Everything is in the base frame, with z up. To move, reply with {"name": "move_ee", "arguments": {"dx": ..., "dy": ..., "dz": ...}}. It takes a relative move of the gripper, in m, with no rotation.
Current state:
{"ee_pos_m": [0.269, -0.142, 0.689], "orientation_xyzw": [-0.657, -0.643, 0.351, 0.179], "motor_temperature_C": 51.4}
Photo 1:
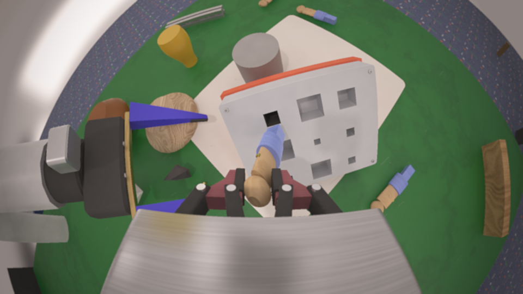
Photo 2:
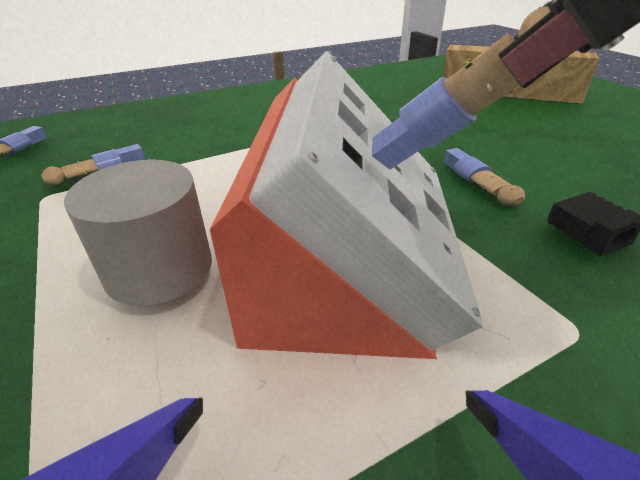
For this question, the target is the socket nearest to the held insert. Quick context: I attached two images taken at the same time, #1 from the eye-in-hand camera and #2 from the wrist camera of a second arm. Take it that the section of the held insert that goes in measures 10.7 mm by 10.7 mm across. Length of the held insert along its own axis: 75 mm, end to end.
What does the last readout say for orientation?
[-0.657, -0.643, 0.351, 0.179]
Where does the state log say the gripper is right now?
[0.269, -0.142, 0.689]
